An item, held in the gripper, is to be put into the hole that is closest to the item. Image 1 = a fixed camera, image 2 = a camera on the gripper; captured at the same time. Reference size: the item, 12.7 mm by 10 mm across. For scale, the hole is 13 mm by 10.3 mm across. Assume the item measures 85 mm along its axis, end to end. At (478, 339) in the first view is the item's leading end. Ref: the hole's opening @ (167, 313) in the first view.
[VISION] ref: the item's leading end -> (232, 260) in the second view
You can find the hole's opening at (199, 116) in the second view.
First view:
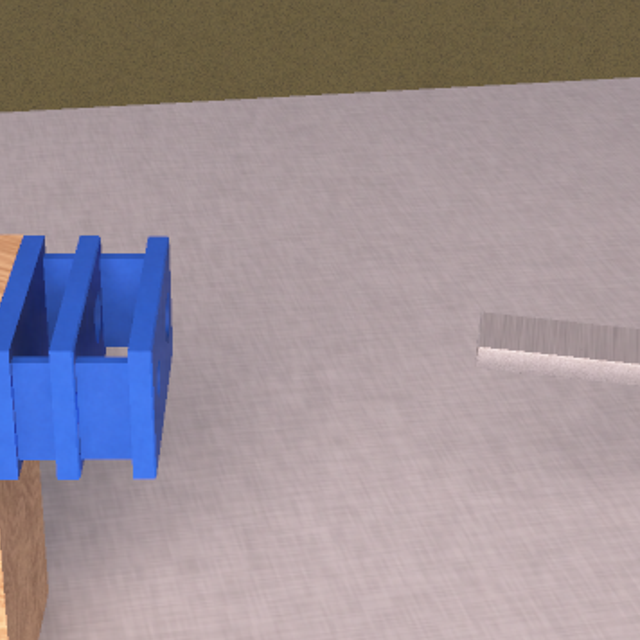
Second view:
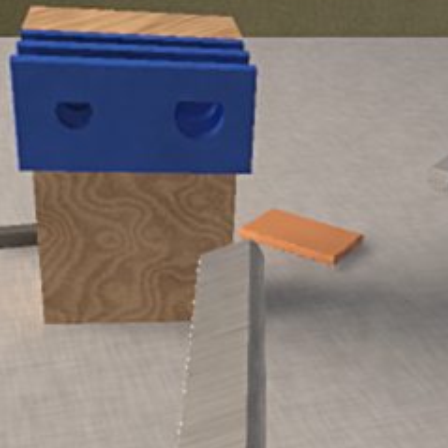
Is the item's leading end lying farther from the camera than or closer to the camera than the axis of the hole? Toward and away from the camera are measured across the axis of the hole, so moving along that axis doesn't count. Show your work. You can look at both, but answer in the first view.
The first view: tip at (478, 339), hole at (167, 313)
The second view: tip at (232, 260), hole at (199, 116)
Let g be the gap along the axis, d the offset away from the first view's camera, and s the offset downward in the first view
s ≈ 5.7 mm
In the first view it looks 69.6 mm out along the axis: 1.0 g + 0.06 d = 69.6
In the second view it looks -0.5 mm across the axis (right is positive): 0.77 d - 0.63 s = -0.5
Solving: g = 69.4 mm, d = 4.0 mm
Answer: Farther

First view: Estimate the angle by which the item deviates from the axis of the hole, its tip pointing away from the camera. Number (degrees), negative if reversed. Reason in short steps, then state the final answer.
If it were straight, the item would be seen about 96° from end-on
It's seen about 90° from end-on
Its tail end leans 96 - 90 = 6° closer to the camera, so its tip points farther from the camera
Answer: 6

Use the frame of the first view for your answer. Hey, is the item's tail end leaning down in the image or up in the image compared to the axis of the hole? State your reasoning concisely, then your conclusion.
Tip at (478, 339)
30 mm back along its center line: (610, 354)
If it were straight, that would be at (609, 339)
The difference has a component of 14.2 px down in the image
At about 4.43 px/mm, that's 14.2 / 4.43 = 3.2 mm
Its tail end leans asin(3.2 / 30) = 6° that way, so its tip points up in the image
Answer: Down

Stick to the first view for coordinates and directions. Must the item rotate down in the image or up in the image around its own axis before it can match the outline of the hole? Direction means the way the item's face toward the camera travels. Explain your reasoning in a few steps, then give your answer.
Across its tip, its midline runs from (475, 360) to (480, 318)
Matched to the hole, that would run from (476, 351) to (479, 328)
So it's rolled about 25° down in the image
Answer: Up
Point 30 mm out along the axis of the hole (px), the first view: (303, 314)
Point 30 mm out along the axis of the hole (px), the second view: (209, 156)
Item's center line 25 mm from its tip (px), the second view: (228, 333)
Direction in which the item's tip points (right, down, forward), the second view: [-0.05, -0.55, 0.83]
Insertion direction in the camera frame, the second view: [-0.19, -0.50, 0.84]
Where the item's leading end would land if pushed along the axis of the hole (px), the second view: (203, 141)
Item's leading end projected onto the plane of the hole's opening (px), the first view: (168, 339)

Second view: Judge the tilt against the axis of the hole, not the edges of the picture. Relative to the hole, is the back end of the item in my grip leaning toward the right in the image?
No
